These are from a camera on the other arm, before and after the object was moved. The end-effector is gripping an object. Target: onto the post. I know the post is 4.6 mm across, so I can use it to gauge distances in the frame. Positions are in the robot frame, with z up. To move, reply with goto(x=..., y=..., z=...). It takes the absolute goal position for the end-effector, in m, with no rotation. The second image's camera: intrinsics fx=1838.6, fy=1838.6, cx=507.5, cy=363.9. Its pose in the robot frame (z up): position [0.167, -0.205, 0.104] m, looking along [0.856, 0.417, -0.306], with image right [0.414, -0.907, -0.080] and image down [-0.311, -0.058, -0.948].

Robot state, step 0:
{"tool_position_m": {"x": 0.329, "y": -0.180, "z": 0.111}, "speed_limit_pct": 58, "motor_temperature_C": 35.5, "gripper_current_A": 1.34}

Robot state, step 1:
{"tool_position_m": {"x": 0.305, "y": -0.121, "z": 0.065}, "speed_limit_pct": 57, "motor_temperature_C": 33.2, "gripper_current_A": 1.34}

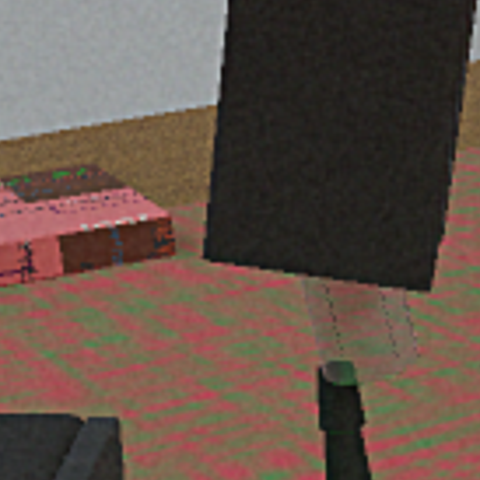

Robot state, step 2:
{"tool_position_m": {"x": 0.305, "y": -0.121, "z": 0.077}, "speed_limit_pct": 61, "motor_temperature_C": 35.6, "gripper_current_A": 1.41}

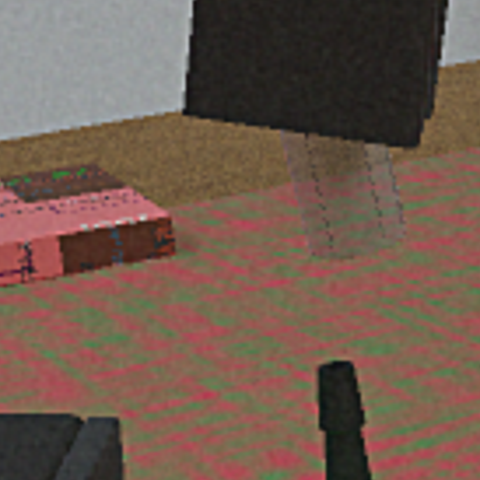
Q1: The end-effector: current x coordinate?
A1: 0.305
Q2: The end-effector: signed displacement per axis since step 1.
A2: {"x": 0.000, "y": 0.000, "z": 0.012}
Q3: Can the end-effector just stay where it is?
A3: goto(x=0.305, y=-0.121, z=0.077)
